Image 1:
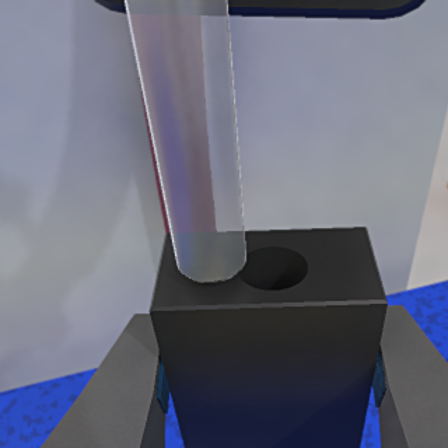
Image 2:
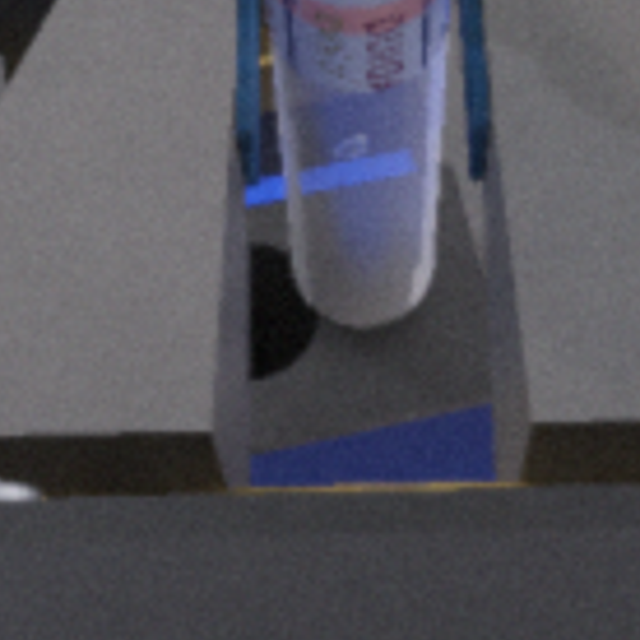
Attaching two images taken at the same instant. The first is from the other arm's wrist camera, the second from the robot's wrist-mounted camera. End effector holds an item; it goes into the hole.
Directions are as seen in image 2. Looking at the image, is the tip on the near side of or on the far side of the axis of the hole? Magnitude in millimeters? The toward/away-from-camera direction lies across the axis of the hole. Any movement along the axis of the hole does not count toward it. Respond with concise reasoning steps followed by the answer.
Image 2: tip at (362, 263), hole at (247, 310)
Image 1: tip at (212, 262), hole at (272, 267)
Let g be the gap along the axis, d the offset away from image 2's camera, and s the offset to the right in image 2
s ≈ 11.8 mm
In image 2 it looks 2.2 mm out along the axis: 0.37 g + 0.92 d - 0.09 s = 2.2
In image 1 it looks 1.2 mm out along the axis: 0.79 g - 0.61 d + 0.06 s = 1.2
Solving: g = 2.6 mm, d = 2.5 mm
=> Far side, 2.5 mm
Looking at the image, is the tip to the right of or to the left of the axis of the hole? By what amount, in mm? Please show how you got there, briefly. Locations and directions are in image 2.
Tip at (362, 263), hole at (247, 310)
Gap along the axis ≈ 2.6 mm
Pushed straight in, it lands at (363, 274)
Its miss has a component of 119.0 px right
Scale that way ≈ 10.1 px/mm
Offset = 119.0 / 10.1 = 11.8 mm
=> Right, 11.8 mm
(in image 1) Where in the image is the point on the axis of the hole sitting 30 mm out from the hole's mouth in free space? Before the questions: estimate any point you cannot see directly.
(269, 119)
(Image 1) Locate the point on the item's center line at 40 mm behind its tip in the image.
(181, 38)
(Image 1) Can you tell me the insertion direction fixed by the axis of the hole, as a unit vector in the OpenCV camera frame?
[0.03, 0.70, 0.71]
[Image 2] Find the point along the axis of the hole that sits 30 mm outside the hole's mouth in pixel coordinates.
(223, 176)
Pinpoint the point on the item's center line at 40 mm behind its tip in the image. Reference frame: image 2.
(358, 57)
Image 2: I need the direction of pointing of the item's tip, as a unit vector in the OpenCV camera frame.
[0.02, 0.57, 0.82]
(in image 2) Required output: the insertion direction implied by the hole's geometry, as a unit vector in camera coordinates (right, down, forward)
[0.03, 0.56, 0.83]
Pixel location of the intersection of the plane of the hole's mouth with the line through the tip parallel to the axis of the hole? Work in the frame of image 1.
(213, 273)
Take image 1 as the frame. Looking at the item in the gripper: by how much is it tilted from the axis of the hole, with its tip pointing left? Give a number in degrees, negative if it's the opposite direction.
0
